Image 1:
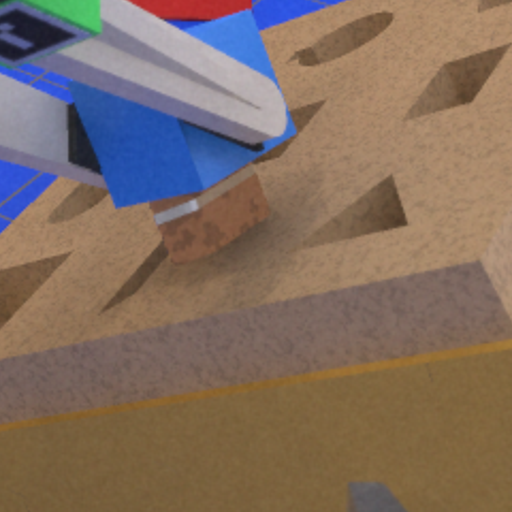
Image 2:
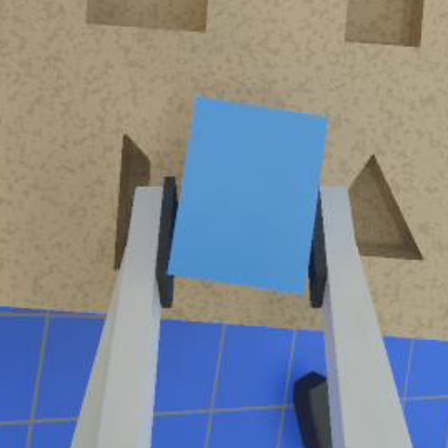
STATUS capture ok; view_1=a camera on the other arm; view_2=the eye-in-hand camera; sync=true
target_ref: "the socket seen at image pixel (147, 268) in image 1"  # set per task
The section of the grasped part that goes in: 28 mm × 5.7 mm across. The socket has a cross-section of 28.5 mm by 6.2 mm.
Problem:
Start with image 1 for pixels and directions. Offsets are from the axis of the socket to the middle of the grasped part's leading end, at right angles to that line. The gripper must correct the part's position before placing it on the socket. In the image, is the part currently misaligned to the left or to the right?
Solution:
To the right
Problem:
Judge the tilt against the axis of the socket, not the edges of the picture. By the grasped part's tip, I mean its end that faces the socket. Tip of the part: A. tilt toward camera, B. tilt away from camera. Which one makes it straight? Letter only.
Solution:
B
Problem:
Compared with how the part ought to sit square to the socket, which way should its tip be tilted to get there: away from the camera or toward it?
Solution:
Away from the camera
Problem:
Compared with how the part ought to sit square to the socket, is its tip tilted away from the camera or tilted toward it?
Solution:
Toward it
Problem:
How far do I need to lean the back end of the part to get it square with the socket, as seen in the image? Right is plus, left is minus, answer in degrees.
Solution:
-9°
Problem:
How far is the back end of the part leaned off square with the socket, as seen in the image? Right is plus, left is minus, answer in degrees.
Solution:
9°
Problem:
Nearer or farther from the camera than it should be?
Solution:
nearer
